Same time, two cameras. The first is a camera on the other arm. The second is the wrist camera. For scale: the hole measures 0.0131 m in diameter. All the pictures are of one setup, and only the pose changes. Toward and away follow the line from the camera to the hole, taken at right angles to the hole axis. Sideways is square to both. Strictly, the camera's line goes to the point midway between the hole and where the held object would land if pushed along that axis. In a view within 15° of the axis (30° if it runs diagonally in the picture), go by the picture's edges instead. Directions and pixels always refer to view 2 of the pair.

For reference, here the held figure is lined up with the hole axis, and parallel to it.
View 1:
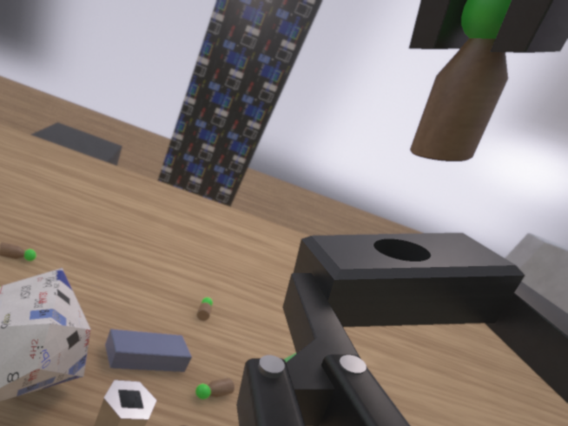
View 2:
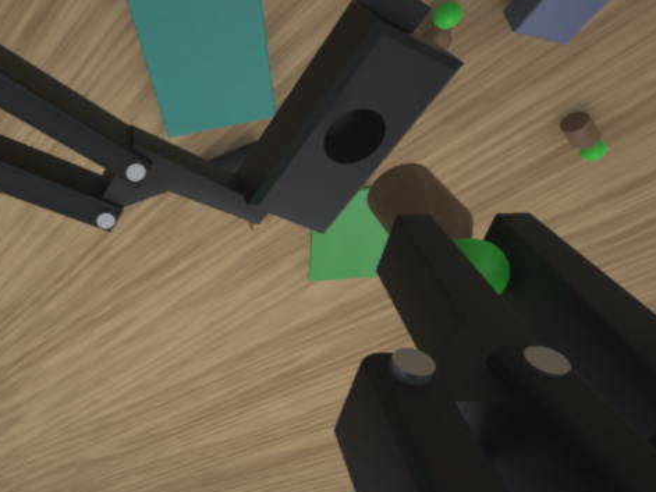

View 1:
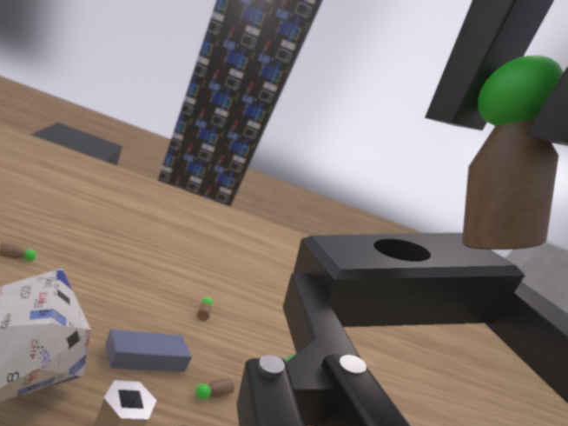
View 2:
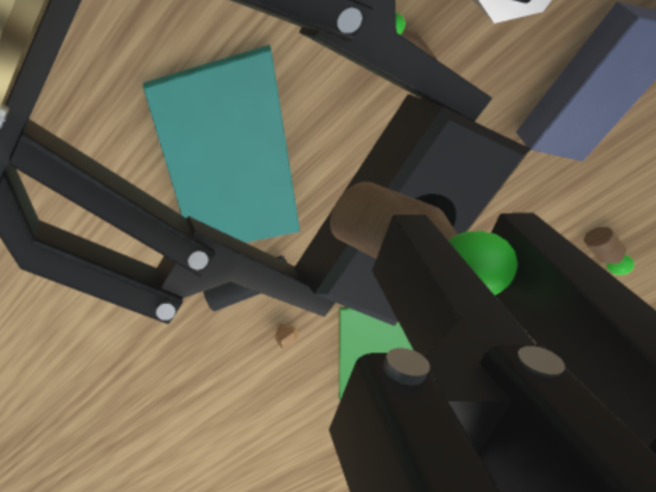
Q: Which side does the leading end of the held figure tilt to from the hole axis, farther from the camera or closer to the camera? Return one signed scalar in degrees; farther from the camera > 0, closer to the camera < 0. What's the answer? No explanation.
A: -17
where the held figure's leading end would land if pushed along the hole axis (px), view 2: [329, 190]

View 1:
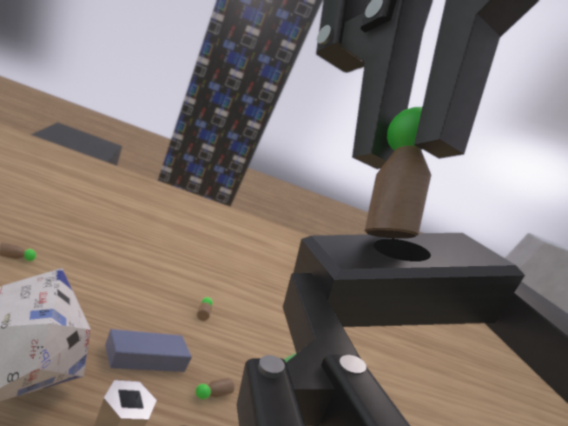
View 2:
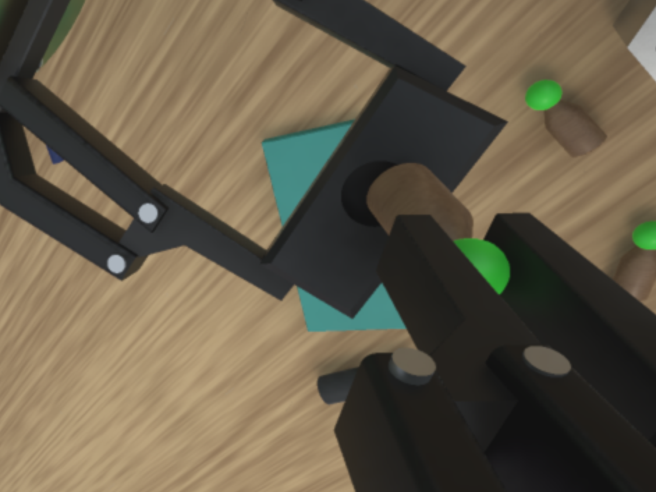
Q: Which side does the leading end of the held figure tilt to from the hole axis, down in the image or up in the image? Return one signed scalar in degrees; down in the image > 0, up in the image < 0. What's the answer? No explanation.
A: -23
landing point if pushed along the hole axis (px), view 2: [397, 188]

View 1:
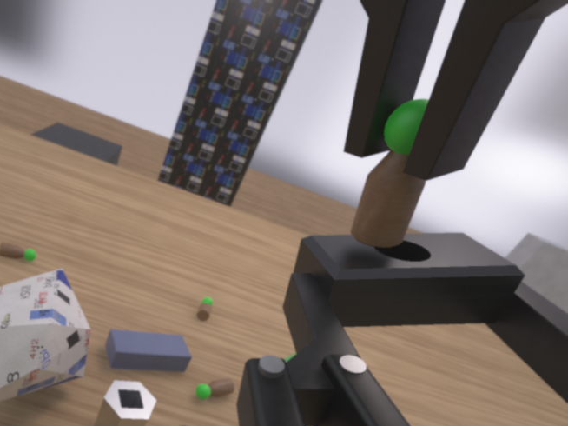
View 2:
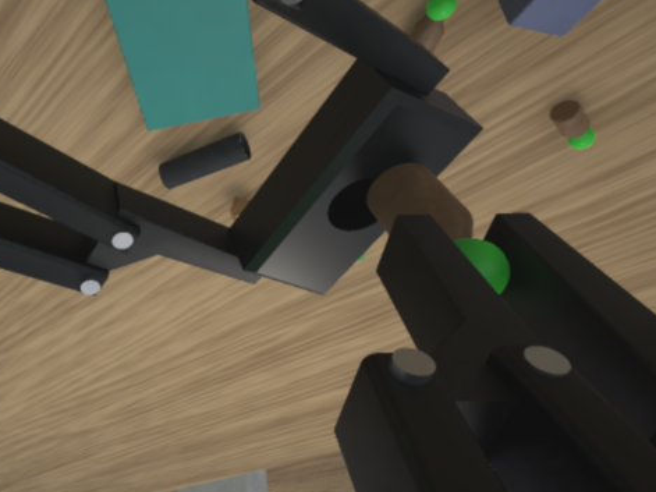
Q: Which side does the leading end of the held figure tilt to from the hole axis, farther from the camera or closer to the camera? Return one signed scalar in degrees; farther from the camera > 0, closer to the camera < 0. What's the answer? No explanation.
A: 5
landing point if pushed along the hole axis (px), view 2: [392, 181]

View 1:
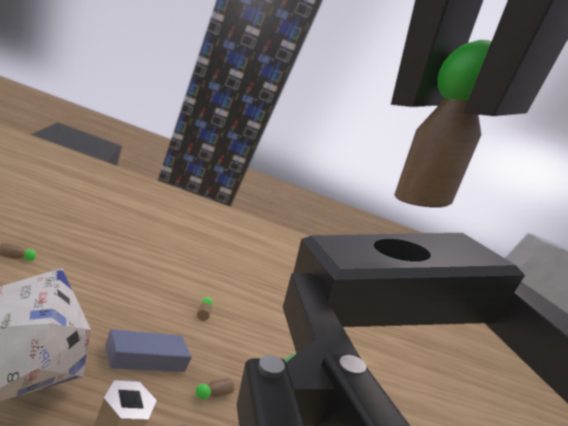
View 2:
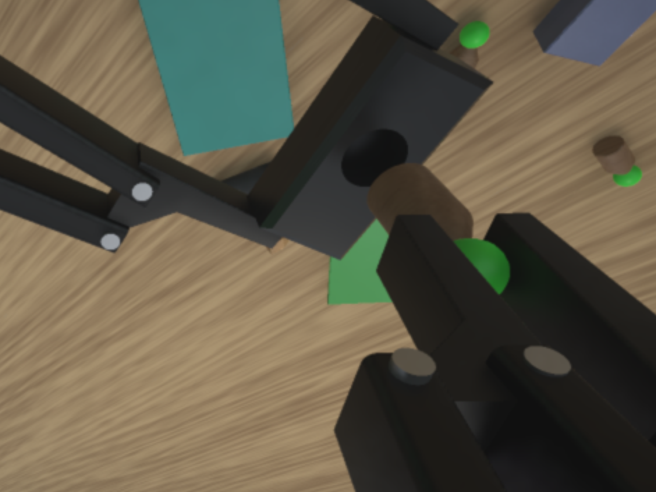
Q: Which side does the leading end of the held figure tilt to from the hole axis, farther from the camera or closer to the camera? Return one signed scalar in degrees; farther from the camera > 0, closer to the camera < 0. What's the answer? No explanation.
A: -2
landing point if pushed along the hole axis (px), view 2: [374, 160]
